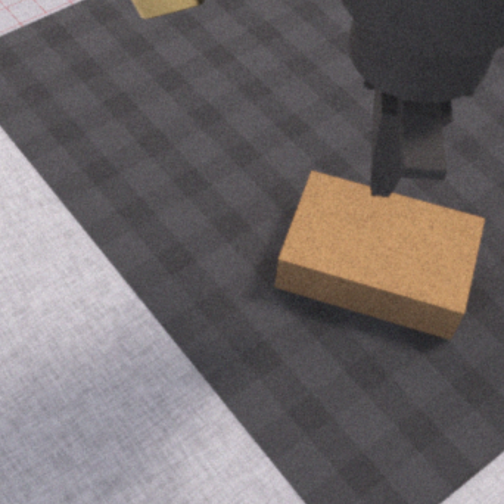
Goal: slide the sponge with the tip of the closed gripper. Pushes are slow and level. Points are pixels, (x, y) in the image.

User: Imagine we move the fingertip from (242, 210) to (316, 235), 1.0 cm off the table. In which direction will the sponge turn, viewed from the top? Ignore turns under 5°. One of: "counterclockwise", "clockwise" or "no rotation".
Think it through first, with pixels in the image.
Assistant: In the image, it goes mostly right.
The center of mass is at (379, 252). Projected to the push's height, it's at (377, 257).
The push's line passes through the center of mass.
Pushing right, through the center of mass, slides it with almost no turn.
Answer: no rotation
